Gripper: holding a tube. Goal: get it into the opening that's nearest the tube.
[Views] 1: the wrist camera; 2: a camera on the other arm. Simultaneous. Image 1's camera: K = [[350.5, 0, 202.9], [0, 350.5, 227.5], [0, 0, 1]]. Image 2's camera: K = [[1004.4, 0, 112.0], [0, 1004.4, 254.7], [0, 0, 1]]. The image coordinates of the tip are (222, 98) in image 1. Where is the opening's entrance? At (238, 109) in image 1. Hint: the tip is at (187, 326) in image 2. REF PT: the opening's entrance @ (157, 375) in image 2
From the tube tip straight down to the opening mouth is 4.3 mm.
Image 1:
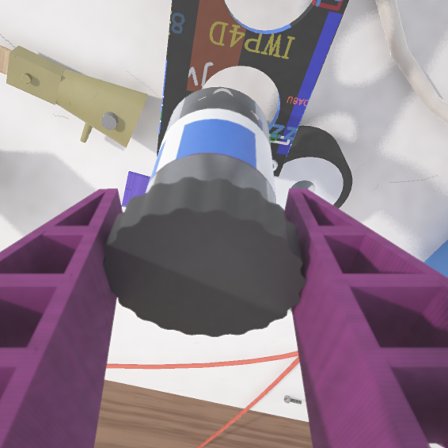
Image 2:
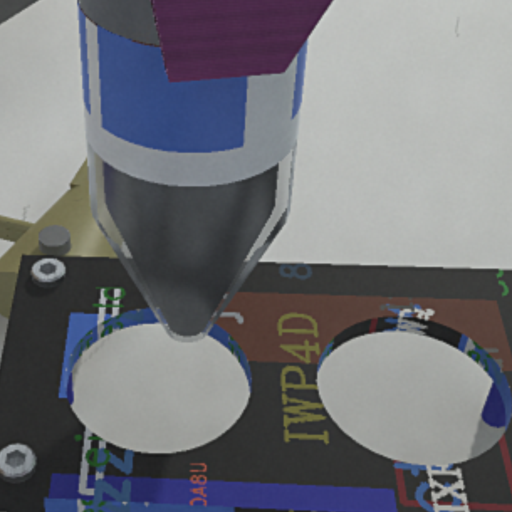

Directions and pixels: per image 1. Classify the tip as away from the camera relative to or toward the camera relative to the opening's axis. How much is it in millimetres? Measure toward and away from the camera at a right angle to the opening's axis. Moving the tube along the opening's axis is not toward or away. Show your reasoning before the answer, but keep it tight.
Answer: Image 1: tip at (222, 98), opening at (238, 109)
Image 2: tip at (187, 326), opening at (157, 375)
Let g be the gap along the axis, d the offset away from image 1's camera, and s the offset to the right in image 1
s ≈ -5.2 mm
In image 1 it looks -3.8 mm out along the axis: 0.43 g + 0.9 d + 0.04 s = -3.8
In image 2 it looks 7.7 mm out along the axis: 0.64 g - 0.19 d - 0.75 s = 7.7
Solving: g = 4.2 mm, d = -6.0 mm
=> 6.0 mm toward
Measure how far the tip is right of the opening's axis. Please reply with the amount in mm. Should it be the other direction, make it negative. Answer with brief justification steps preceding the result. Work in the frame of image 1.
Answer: Tip at (222, 98), opening at (238, 109)
Gap along the axis ≈ 4.3 mm
Pushed straight in, it lands at (222, 93)
Its miss has a component of 15.0 px left
Scale that way ≈ 2.9 px/mm
Offset = 15.0 / 2.9 = 5.2 mm
=> -5.2
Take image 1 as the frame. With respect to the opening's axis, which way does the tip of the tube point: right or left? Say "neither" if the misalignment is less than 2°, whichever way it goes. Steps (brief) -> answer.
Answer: Tip at (222, 98)
50 mm back along its center line: (212, 190)
If it were straight, that would be at (223, 191)
The difference has a component of 11.8 px left
At about 4.36 px/mm, that's 11.8 / 4.36 = 2.7 mm
Its back end leans asin(2.7 / 50) = 3° that way, so its tip points right
=> right
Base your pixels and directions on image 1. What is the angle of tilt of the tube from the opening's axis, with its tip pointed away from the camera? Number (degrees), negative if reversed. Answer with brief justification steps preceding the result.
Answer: If it were straight, the tube would be seen about 24° from end-on
It's seen about 23° from end-on
Its back end leans 24 - 23 = 1° toward the camera, so its tip points away from the camera
=> 1
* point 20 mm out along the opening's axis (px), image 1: (240, 137)
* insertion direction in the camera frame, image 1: [0.03, -0.69, 0.72]
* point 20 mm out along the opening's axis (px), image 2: (158, 285)
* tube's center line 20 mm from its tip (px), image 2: (189, 227)
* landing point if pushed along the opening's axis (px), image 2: (186, 344)
